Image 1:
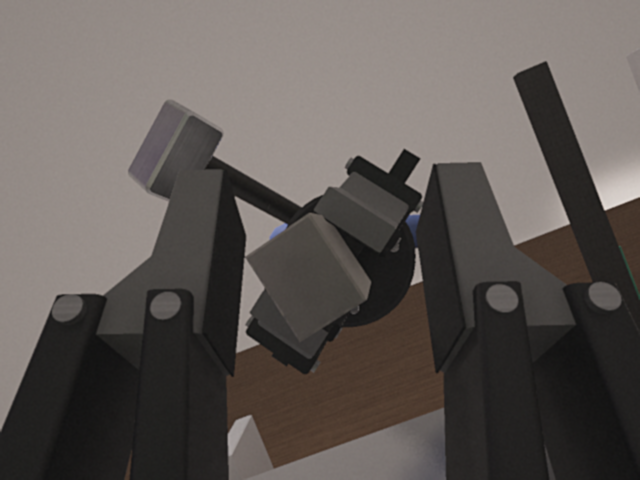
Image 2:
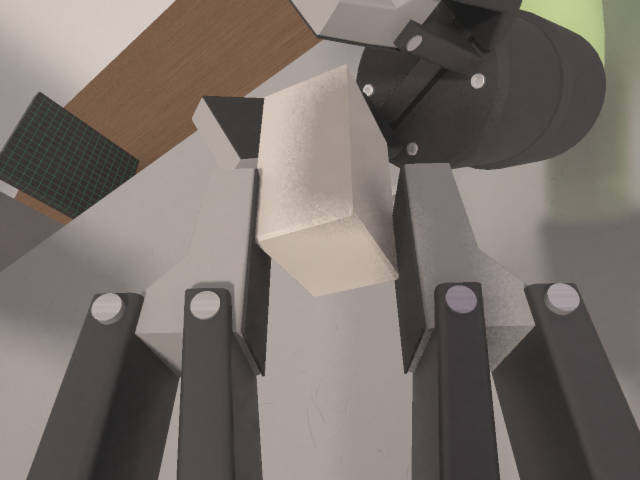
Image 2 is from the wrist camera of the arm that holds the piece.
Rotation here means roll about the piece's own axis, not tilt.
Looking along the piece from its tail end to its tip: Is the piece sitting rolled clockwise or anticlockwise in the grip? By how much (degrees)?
23.9 degrees anticlockwise

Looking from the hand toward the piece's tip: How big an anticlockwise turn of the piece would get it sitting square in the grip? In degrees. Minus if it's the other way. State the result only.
-23.9

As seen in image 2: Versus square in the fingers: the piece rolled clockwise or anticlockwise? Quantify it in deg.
23.9 degrees anticlockwise

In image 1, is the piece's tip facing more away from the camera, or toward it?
toward

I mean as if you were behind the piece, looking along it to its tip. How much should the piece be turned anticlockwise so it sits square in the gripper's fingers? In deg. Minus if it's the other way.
-23.9
